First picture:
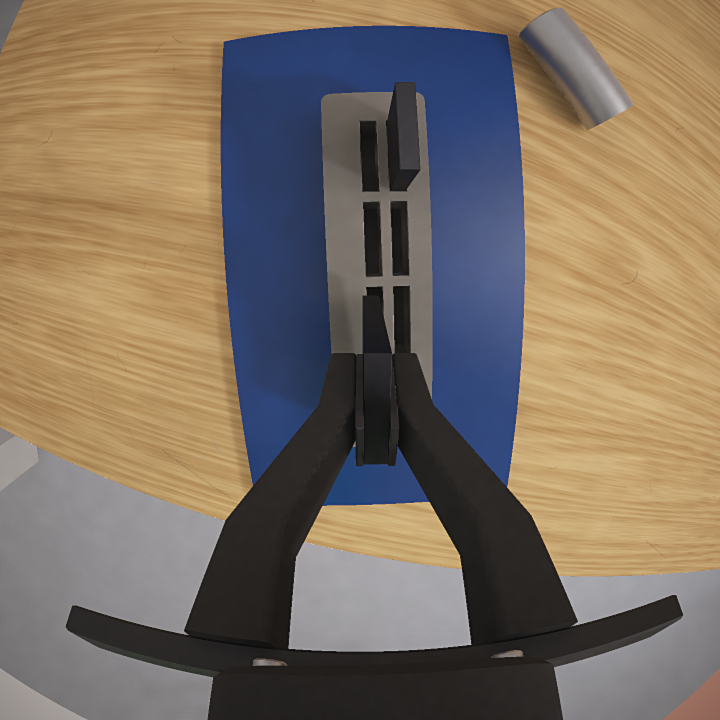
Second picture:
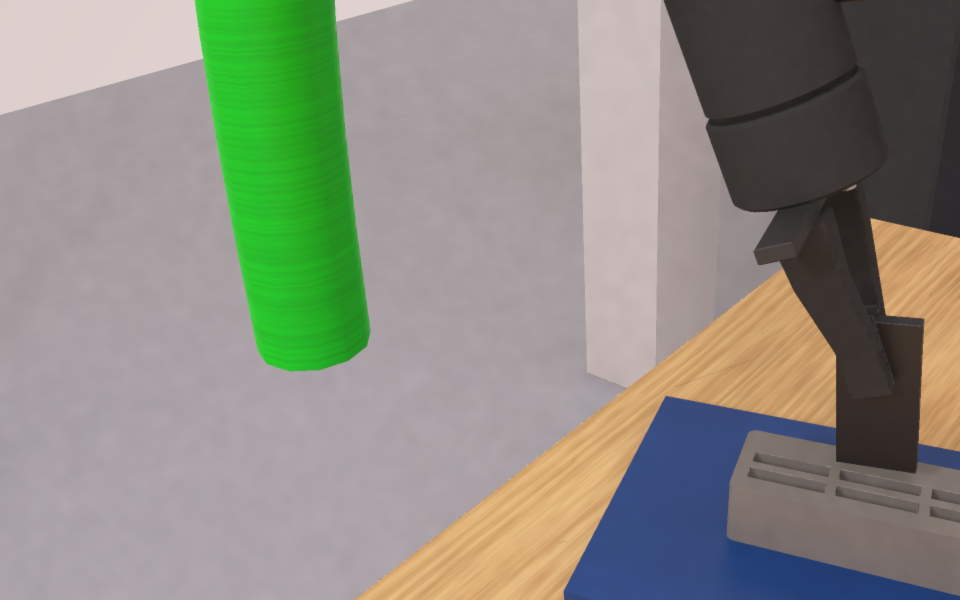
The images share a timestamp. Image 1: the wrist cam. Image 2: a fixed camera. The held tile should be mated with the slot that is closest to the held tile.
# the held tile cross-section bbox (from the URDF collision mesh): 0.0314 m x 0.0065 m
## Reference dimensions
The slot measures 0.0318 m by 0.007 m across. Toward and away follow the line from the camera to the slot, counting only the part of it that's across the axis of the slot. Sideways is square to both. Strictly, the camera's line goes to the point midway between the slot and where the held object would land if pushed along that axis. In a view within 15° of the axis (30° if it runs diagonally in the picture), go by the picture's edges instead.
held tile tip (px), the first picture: (370, 333)
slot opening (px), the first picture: (375, 323)
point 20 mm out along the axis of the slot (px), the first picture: (377, 332)
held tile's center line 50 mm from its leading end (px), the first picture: (374, 381)
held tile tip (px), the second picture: (876, 463)
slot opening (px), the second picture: (879, 482)
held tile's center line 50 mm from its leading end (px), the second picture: (878, 361)
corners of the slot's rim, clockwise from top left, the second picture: (841, 469), (921, 485), (919, 495), (839, 479)
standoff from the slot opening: 7.6 mm
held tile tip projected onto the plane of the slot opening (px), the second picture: (874, 477)
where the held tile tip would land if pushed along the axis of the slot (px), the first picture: (369, 329)

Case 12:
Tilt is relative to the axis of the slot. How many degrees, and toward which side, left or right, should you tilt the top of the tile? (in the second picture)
5 degrees, right

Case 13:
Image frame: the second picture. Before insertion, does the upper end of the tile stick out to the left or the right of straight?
left

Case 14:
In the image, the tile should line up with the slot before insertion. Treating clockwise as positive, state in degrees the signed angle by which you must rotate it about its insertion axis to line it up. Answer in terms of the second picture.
-2°

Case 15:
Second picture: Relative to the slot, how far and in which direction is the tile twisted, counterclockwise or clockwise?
It's twisted 2° clockwise.

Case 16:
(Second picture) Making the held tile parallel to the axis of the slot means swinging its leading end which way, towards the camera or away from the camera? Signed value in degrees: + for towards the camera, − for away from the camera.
0

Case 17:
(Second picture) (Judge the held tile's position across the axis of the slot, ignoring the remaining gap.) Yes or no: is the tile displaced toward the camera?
No

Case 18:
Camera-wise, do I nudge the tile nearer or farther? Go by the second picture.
nearer

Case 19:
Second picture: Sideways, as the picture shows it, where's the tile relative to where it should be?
Too far left

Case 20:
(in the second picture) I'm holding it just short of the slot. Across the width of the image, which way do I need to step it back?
To the right.
